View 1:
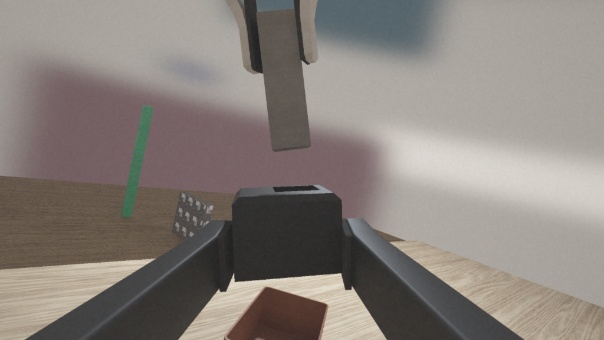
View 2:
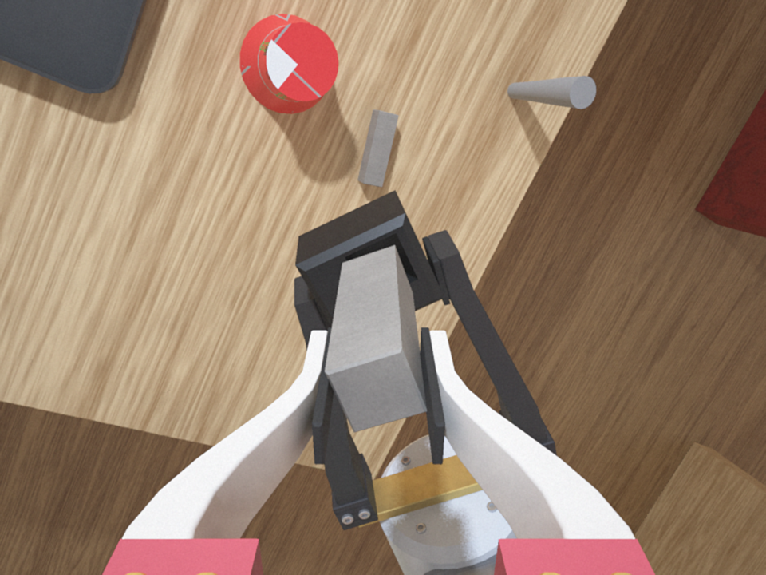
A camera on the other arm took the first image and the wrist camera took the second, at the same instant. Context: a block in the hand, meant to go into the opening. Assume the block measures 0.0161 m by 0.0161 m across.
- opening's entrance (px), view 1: (295, 188)
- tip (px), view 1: (291, 149)
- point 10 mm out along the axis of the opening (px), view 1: (294, 164)
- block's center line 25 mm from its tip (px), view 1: (284, 91)
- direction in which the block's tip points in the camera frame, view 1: [0.11, 0.99, 0.02]
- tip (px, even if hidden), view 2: (378, 277)
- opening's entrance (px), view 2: (382, 268)
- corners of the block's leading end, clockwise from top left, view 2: (345, 263), (393, 246), (410, 290), (363, 306)
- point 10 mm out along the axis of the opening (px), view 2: (385, 281)
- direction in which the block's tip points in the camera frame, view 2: [0.00, -0.41, 0.91]
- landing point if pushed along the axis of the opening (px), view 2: (373, 256)
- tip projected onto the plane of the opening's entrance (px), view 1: (292, 187)
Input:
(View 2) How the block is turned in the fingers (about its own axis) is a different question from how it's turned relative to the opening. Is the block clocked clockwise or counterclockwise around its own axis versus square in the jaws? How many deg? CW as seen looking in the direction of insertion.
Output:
20 degrees counterclockwise
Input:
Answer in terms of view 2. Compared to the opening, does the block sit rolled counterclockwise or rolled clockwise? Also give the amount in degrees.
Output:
5 degrees clockwise
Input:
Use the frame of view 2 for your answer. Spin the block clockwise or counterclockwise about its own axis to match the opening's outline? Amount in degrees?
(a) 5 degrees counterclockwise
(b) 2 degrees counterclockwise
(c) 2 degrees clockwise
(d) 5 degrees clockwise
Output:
a
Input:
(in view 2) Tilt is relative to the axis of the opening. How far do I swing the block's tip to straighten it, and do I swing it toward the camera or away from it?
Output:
2°, toward the camera
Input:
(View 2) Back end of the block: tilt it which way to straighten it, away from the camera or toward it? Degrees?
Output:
Away from the camera, 2°
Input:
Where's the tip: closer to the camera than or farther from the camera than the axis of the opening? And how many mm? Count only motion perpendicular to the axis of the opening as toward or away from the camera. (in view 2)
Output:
5 mm closer
